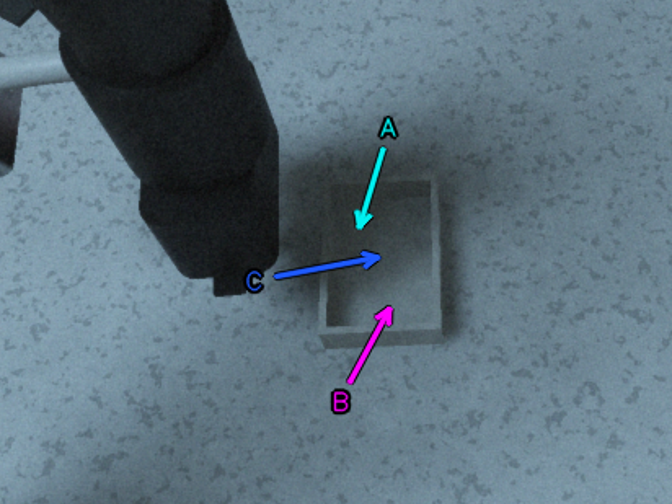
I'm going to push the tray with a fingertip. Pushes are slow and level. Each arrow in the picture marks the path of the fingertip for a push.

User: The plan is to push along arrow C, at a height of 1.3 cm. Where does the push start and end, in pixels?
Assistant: From (276, 276) to (377, 257)

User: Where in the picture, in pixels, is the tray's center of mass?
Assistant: (382, 262)

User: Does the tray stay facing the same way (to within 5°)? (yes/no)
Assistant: yes
